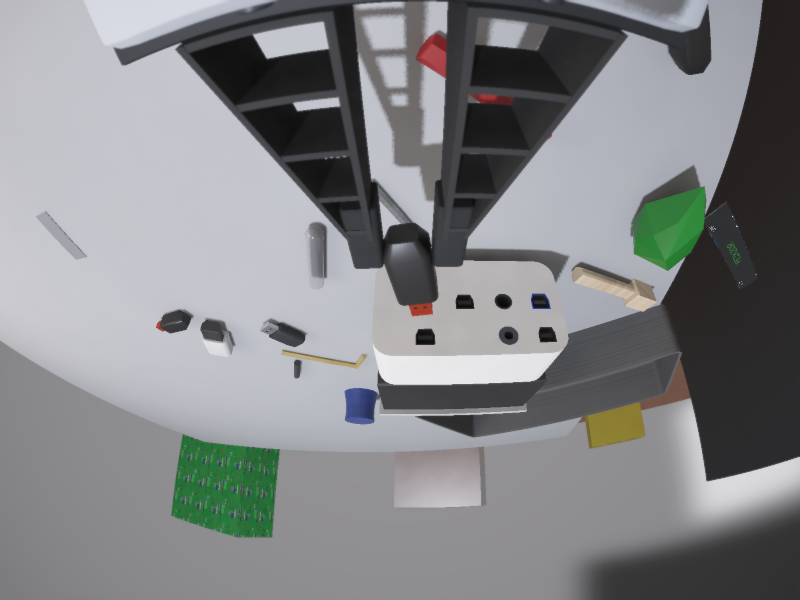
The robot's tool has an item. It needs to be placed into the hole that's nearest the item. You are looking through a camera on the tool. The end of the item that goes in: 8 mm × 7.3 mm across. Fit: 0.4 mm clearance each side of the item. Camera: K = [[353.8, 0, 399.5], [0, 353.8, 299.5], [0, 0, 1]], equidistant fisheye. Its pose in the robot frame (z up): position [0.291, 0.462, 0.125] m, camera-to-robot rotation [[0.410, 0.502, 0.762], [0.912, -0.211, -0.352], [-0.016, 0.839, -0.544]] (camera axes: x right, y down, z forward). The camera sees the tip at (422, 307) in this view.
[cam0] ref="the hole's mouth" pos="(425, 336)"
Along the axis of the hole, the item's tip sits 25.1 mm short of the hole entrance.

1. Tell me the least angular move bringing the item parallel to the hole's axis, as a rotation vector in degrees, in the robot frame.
[0, 0, -9]
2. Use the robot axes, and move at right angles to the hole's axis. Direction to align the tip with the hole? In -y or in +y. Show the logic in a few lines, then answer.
Move right ≈ 1.9 mm, along [0.38, 0.92, 0.06]
Move away from the camera ≈ 0.3 mm, along [0.02, 0.06, -1.00]
y: 1.9 × 0.92 + 0.3 × 0.06 = 1.8 mm
Answer: +y
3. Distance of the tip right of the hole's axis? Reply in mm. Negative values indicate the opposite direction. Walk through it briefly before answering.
Tip at (422, 307), hole at (425, 336)
Gap along the axis ≈ 25.1 mm
Pushed straight in, it lands at (420, 337)
Its miss has a component of 4.3 px left
Scale that way ≈ 2.24 px/mm
Offset = 4.3 / 2.24 = 1.9 mm
Answer: -1.9
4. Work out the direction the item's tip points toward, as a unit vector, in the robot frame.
[0.97, -0.23, 0.01]
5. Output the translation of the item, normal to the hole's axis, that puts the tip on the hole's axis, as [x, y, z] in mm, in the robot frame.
[0.7, 1.8, -0.2]
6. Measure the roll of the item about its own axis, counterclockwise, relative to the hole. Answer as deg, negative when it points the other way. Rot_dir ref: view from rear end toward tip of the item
1
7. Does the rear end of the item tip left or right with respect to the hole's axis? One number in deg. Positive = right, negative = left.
-9
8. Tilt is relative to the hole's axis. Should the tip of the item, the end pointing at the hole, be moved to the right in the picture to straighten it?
No
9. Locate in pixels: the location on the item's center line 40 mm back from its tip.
(403, 236)
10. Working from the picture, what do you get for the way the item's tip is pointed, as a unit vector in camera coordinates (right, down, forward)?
[0.19, 0.54, 0.82]
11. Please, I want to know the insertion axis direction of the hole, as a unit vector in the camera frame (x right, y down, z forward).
[0.03, 0.54, 0.84]
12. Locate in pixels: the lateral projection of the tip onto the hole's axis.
(427, 307)
